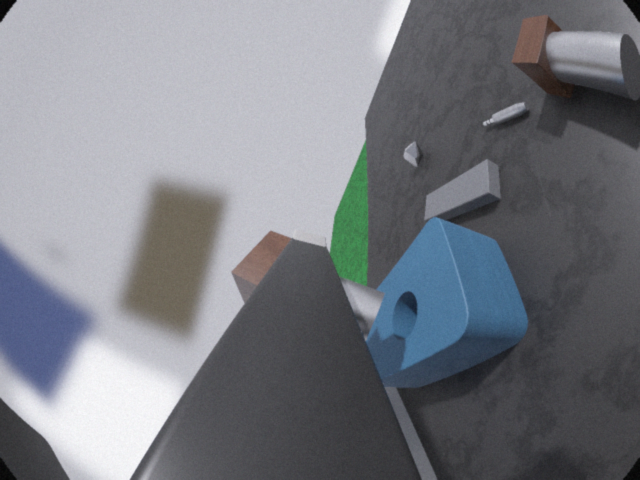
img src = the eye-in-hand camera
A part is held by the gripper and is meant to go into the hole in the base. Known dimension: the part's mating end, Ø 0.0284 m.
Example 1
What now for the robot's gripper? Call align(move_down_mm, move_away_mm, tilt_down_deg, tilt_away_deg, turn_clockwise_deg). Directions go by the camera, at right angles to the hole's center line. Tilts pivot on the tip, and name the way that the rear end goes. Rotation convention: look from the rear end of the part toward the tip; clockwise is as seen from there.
align(-4.8, 17.9, 11, -23, 0)
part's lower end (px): (374, 320)
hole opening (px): (403, 315)
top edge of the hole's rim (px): (407, 291)
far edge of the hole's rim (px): (392, 314)
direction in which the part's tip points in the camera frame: [0.89, 0.31, -0.32]
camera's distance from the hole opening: 14.7 cm
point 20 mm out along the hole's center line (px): (373, 310)
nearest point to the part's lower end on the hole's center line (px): (364, 309)
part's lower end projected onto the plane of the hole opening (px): (418, 326)
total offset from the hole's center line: 18.5 mm
